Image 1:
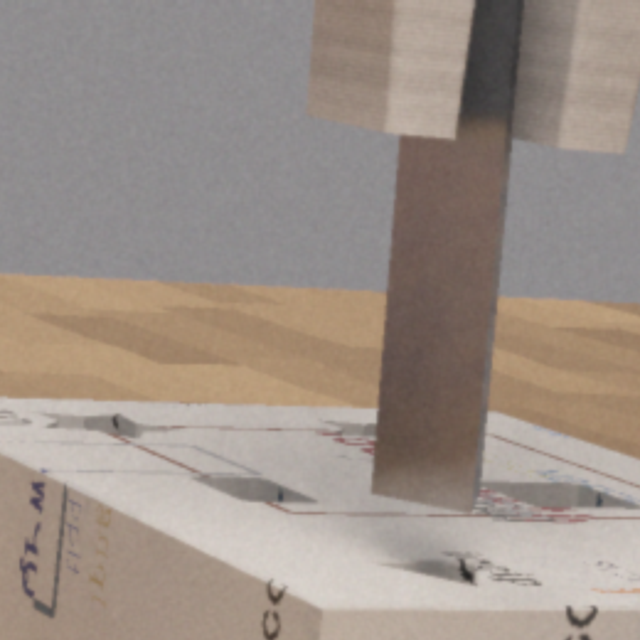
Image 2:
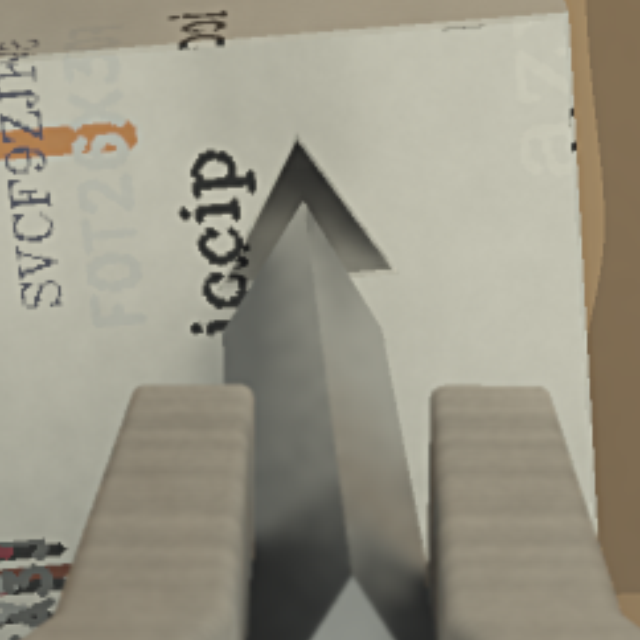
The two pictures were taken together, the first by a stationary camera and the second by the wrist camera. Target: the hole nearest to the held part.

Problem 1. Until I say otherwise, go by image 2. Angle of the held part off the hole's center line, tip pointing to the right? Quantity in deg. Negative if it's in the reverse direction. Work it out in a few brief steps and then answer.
Tip at (302, 287)
50 mm back along its center line: (338, 586)
If it were straight, that would be at (299, 591)
The difference has a component of 38.7 px to the right
At about 15.12 px/mm, that's 38.7 / 15.12 = 2.6 mm
Its tail end leans asin(2.6 / 50) = 3° that way, so its tip points to the left
=> -3

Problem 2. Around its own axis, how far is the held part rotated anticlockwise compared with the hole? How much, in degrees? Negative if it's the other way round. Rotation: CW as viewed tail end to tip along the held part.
-5

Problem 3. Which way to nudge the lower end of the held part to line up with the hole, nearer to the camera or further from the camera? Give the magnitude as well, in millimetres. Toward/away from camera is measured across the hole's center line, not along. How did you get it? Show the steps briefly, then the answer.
Image 2: tip at (302, 287), hole at (304, 232)
Image 1: tip at (440, 499), hole at (438, 569)
Let g be the gap along the axis, d the offset away from image 2's camera, and s the offset to the right in image 2
s ≈ -0.1 mm
In image 2 it looks 4.7 mm out along the axis: 0.38 g + 0.93 d = 4.7
In image 1 it looks 7.9 mm out along the axis: 0.98 g + 0.16 d - 0.08 s = 7.9
Solving: g = 7.7 mm, d = 1.9 mm
=> 1.9 mm nearer

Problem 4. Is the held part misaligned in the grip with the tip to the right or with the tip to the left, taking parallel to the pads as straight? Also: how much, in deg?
4° left

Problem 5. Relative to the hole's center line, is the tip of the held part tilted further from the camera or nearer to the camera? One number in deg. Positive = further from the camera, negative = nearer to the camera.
0
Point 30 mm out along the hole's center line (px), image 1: (473, 308)
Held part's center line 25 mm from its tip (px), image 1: (459, 281)
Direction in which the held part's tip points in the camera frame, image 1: [-0.04, 0.96, 0.27]
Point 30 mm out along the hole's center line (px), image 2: (303, 379)
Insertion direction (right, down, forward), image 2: [-0.06, -0.25, 0.97]
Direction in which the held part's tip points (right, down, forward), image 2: [-0.11, -0.24, 0.96]
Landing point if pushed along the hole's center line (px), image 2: (303, 253)
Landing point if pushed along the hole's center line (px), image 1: (431, 565)
